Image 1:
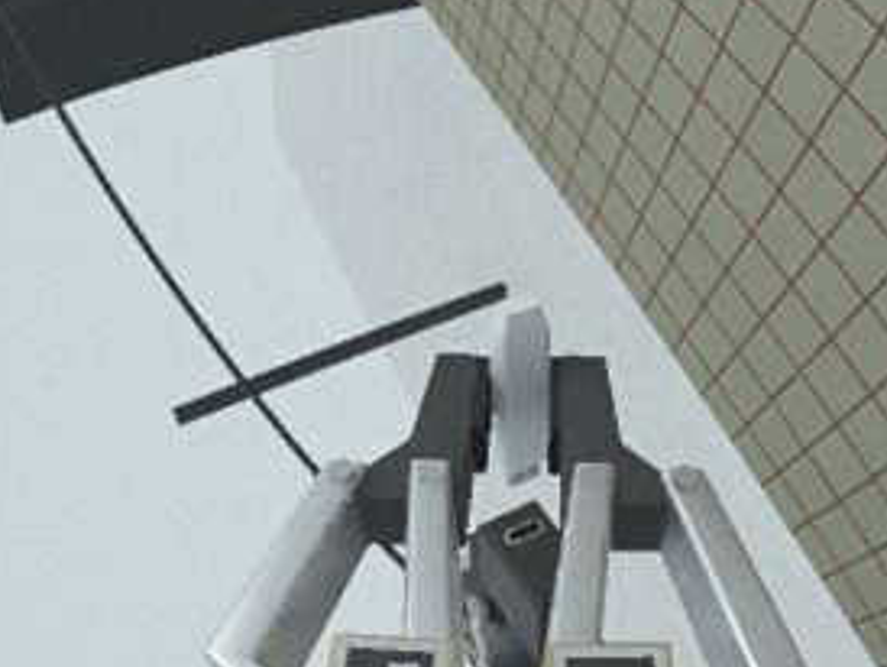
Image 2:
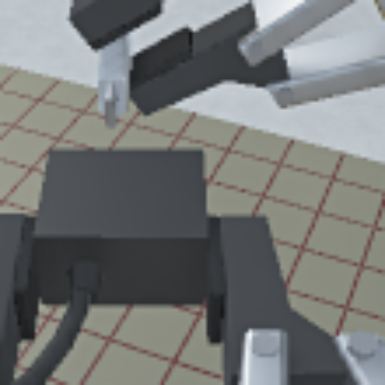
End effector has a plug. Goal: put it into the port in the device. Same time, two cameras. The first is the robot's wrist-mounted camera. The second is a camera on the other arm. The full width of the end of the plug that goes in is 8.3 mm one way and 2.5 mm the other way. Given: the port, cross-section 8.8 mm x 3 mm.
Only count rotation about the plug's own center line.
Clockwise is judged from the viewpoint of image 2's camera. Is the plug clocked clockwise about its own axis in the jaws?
yes
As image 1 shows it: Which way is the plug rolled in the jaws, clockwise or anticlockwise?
anticlockwise
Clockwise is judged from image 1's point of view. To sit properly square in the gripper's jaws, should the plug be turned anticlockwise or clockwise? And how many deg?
clockwise, 31 degrees
